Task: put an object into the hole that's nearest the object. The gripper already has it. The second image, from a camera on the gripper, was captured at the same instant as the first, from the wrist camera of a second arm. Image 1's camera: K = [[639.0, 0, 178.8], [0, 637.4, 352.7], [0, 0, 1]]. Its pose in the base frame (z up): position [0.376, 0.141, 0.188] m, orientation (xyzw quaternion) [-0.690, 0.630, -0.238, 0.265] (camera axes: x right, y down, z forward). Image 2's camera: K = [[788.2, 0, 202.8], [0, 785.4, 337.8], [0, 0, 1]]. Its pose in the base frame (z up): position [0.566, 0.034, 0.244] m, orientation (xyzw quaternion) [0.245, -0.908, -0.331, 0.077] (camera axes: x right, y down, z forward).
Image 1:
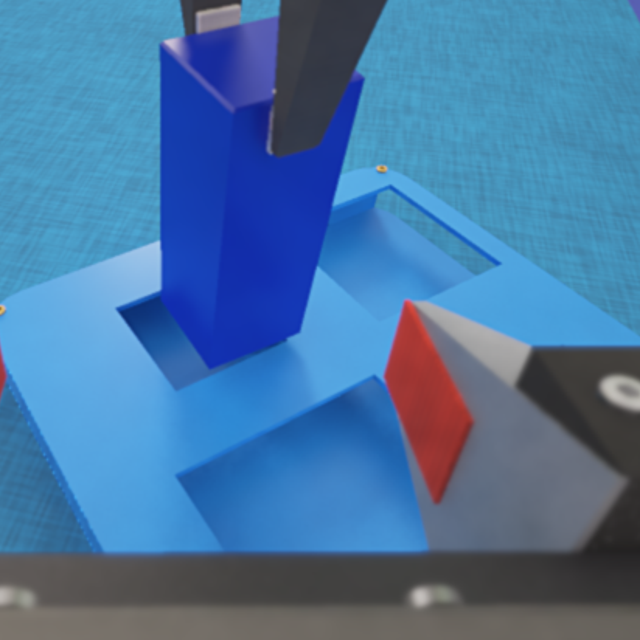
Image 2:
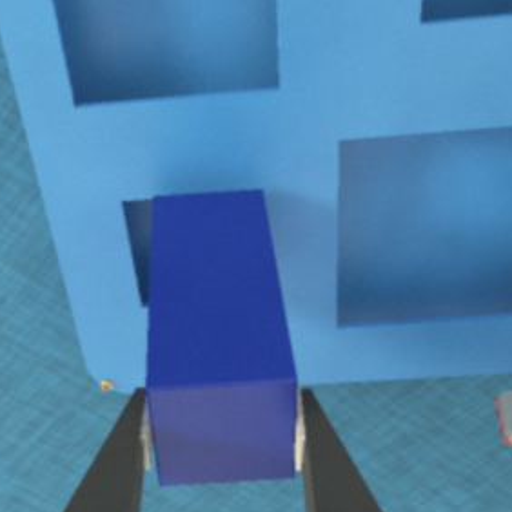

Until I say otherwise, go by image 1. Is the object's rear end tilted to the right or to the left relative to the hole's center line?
right

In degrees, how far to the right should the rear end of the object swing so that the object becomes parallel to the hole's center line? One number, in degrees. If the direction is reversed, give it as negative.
-2

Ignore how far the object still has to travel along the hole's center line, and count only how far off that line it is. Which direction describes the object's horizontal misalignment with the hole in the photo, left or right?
Right

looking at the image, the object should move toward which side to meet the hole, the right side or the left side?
the left side

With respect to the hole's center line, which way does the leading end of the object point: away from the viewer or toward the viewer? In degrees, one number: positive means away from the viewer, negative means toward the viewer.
+3

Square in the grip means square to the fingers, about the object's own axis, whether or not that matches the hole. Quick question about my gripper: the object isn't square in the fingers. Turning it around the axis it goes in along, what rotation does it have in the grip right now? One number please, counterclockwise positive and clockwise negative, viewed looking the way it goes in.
2°

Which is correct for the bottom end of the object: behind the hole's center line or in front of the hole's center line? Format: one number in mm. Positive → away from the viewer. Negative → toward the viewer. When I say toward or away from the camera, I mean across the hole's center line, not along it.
0
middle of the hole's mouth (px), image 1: (199, 323)
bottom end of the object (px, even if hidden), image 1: (228, 317)
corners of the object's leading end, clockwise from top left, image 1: (163, 301), (245, 271), (296, 333), (210, 368)
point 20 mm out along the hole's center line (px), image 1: (200, 272)
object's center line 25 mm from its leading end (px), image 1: (236, 252)
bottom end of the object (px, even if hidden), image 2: (210, 238)
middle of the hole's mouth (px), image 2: (195, 252)
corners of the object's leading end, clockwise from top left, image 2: (155, 196), (260, 189), (261, 276), (164, 282)
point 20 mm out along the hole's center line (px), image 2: (193, 293)
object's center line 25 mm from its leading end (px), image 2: (214, 290)
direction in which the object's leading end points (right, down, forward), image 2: [-0.03, -0.64, 0.77]
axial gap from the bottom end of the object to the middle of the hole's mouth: 4 mm
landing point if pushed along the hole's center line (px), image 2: (210, 231)
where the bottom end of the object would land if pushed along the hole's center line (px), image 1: (228, 325)
